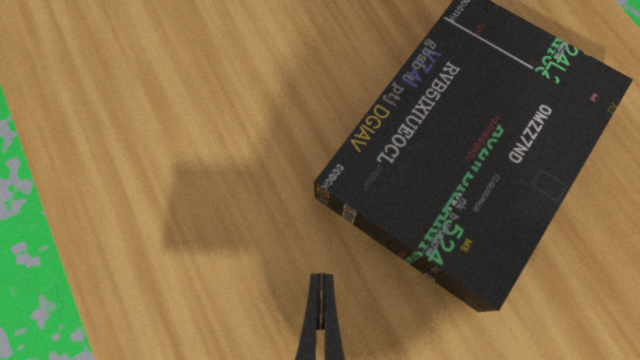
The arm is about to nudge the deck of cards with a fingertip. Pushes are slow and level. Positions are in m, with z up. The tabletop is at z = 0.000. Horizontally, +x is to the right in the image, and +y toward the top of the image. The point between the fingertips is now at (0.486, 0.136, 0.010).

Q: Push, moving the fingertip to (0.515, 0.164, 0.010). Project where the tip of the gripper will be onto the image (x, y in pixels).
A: (411, 191)

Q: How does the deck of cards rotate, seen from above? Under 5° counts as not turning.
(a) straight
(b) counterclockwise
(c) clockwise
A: a
